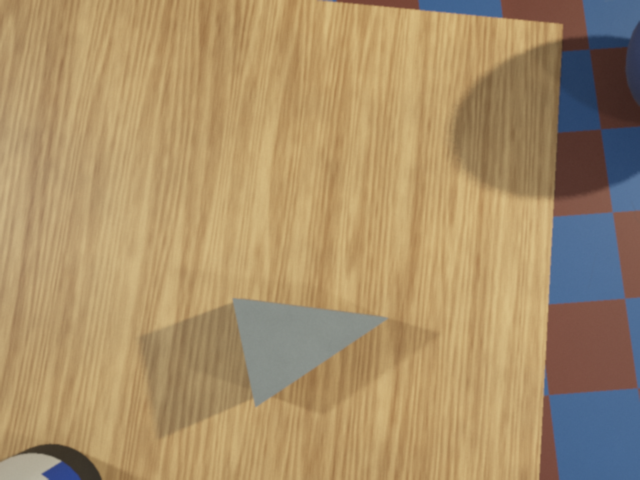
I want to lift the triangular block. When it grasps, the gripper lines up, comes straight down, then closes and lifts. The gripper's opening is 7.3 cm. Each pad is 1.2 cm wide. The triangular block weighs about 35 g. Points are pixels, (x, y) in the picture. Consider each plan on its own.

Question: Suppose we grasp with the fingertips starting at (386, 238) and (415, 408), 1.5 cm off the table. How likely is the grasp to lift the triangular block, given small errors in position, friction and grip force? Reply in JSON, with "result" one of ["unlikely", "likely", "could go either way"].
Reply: {"result": "could go either way"}

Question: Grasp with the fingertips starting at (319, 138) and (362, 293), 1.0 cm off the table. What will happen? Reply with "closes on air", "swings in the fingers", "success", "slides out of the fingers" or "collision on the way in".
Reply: collision on the way in

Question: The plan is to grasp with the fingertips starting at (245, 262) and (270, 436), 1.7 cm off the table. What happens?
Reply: It's held firmly, and lifts cleanly.

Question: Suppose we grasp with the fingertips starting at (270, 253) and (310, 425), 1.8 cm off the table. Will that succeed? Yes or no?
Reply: Yes

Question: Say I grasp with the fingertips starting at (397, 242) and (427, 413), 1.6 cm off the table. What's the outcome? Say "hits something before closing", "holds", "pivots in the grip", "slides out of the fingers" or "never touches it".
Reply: never touches it

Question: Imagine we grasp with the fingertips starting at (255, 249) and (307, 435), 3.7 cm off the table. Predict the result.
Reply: The fingers miss it, and close on air.
